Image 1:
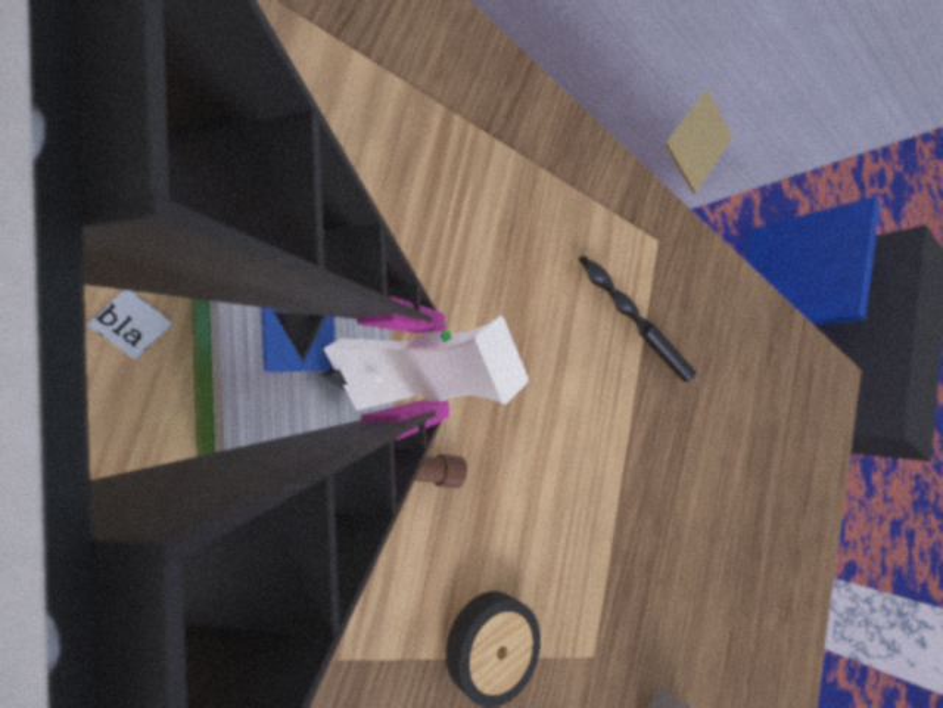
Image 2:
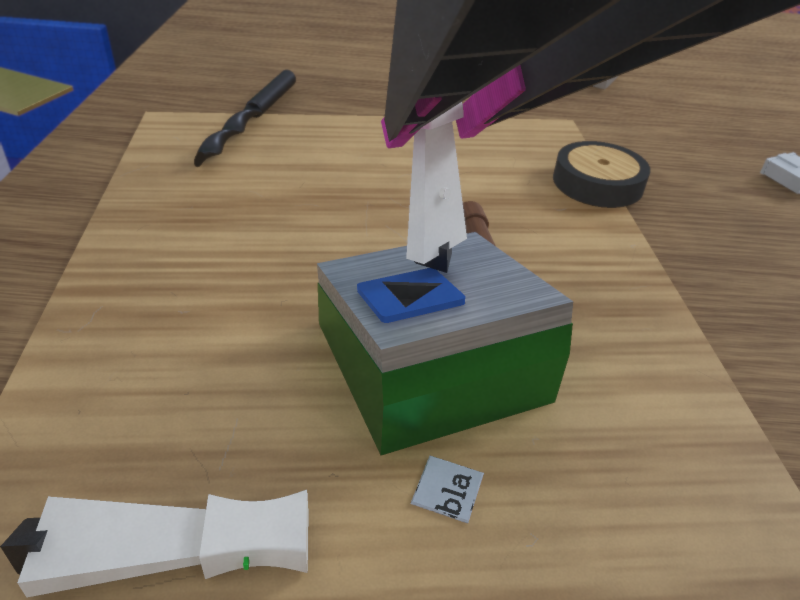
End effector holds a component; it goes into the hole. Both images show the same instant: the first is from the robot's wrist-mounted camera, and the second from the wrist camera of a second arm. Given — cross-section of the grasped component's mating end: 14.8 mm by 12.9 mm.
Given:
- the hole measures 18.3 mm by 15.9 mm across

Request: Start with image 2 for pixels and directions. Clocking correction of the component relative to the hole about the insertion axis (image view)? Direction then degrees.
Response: CW 28 deg
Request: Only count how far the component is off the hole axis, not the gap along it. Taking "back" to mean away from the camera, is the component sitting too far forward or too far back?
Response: too far back
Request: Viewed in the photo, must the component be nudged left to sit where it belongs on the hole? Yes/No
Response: Yes
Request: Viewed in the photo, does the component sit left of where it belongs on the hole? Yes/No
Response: No
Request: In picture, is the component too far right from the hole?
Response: Yes
